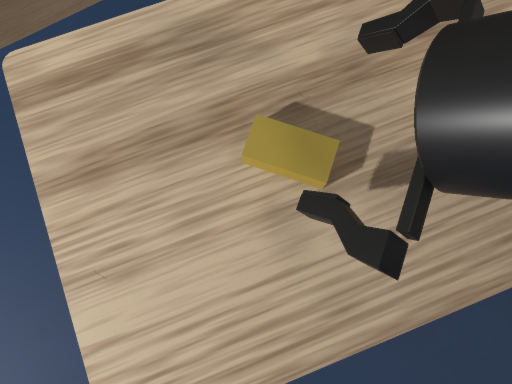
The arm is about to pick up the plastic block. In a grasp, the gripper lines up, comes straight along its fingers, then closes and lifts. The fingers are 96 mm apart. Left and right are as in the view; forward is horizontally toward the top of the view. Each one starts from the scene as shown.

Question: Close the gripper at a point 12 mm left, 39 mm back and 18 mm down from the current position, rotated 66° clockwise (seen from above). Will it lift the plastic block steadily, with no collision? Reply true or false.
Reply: false

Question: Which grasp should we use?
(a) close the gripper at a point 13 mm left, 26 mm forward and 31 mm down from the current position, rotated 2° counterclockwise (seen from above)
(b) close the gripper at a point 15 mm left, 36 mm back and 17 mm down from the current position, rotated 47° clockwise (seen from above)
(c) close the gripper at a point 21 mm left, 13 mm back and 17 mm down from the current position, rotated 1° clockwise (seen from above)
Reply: (c)

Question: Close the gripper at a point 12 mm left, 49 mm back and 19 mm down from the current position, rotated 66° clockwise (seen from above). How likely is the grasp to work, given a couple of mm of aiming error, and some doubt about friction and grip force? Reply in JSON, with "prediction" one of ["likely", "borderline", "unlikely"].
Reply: {"prediction": "unlikely"}

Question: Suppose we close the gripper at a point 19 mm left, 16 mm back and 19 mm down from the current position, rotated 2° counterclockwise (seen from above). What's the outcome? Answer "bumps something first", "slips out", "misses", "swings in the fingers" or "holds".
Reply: holds

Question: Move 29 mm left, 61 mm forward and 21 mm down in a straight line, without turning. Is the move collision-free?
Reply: No

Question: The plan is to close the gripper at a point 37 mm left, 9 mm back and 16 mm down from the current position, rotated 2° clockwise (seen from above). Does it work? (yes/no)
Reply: yes

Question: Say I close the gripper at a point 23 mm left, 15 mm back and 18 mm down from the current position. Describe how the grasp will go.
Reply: It's held firmly, and lifts cleanly.

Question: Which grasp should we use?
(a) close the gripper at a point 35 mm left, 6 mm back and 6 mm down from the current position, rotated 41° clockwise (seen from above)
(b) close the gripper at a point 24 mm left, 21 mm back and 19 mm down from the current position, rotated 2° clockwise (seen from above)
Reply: (b)
